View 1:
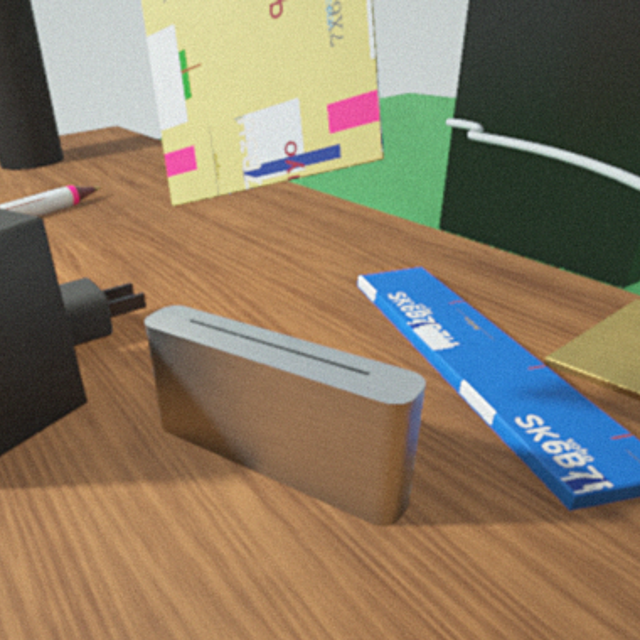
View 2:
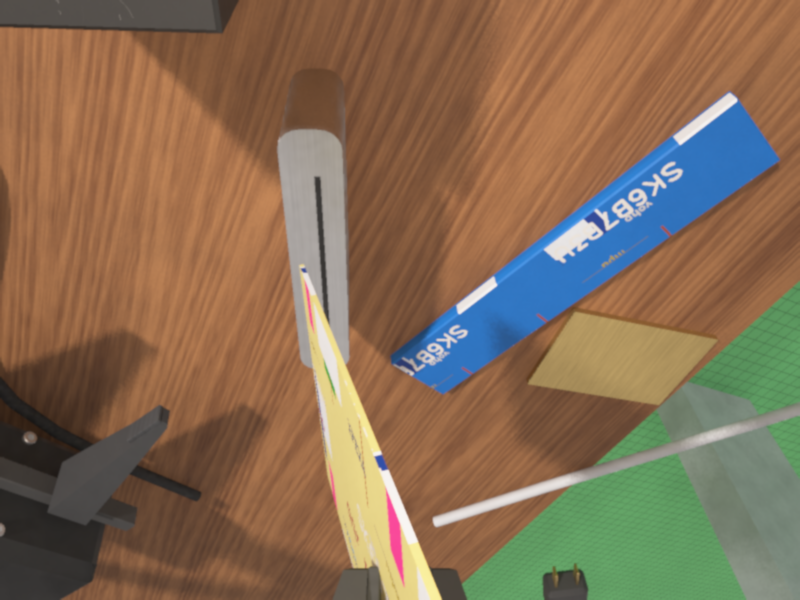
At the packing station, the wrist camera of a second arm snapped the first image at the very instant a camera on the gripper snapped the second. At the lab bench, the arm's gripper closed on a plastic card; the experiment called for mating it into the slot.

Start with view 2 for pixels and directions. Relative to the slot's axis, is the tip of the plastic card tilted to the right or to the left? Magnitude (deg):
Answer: left, 11 degrees
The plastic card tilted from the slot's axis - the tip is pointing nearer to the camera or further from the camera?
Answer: further
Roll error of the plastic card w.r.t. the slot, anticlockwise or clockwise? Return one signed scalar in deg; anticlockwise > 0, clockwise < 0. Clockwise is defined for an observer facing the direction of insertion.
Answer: +2
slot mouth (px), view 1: [270, 344]
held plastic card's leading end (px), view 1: [264, 185]
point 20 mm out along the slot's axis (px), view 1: [267, 268]
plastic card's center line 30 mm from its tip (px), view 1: [246, 30]
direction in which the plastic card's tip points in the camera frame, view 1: [0.14, 0.96, 0.24]
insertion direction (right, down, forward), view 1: [0.07, 0.82, 0.57]
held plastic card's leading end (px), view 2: [316, 379]
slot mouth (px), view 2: [323, 267]
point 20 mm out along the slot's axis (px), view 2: [320, 320]
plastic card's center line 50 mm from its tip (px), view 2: [375, 565]
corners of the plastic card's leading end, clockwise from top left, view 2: [299, 271], [304, 270], [330, 469], [327, 470]
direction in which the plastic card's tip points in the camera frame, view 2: [-0.29, -0.42, 0.86]
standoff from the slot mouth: 38.6 mm
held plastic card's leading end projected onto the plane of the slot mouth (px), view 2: [323, 267]
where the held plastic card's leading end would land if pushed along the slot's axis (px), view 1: [270, 344]
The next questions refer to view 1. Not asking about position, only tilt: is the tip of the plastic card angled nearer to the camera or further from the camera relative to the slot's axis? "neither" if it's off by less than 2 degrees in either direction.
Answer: nearer
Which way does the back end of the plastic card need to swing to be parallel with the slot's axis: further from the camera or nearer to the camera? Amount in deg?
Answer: nearer, 20 degrees
